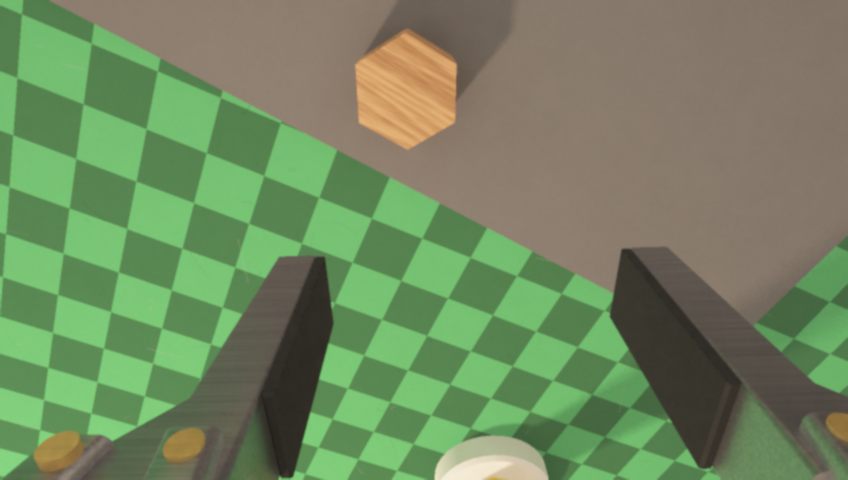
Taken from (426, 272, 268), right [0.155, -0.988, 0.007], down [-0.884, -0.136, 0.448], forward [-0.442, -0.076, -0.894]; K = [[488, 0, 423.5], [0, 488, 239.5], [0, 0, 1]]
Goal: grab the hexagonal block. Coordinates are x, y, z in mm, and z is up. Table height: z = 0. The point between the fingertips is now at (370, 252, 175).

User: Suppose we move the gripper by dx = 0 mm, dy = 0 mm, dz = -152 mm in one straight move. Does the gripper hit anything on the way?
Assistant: Yes

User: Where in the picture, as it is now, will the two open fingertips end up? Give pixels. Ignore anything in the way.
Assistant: (379, 127) and (506, 124)
